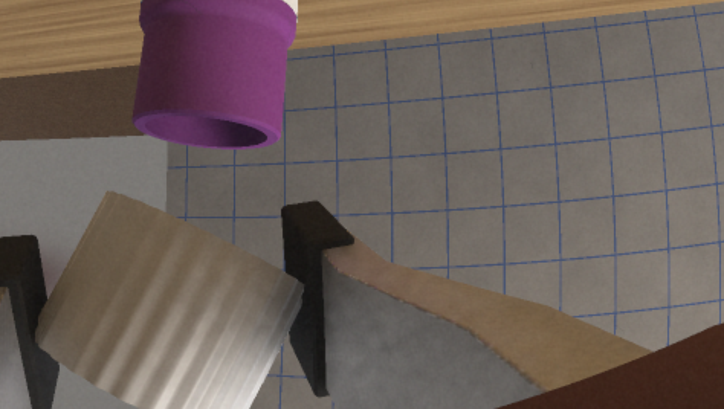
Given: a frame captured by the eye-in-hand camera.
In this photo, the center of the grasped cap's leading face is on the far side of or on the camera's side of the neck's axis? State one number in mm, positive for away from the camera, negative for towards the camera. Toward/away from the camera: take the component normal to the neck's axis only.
-21
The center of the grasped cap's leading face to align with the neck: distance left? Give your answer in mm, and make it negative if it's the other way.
+2
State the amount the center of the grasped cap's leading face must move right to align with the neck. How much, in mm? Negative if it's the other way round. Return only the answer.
-2
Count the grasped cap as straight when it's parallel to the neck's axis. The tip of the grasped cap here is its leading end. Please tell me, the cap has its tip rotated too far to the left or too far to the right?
Too far to the right.
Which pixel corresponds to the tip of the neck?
(205, 133)
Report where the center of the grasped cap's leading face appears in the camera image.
(206, 243)
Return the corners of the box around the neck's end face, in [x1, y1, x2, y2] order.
[134, 113, 277, 149]
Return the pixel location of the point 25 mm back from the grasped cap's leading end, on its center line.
(134, 379)
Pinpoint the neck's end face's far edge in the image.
(204, 147)
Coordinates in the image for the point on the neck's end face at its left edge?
(134, 125)
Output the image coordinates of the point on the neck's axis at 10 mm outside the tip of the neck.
(200, 182)
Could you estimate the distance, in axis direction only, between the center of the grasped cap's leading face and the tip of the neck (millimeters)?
23 mm
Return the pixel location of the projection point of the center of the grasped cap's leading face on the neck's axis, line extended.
(192, 249)
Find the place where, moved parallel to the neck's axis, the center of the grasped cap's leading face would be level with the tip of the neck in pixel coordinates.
(221, 106)
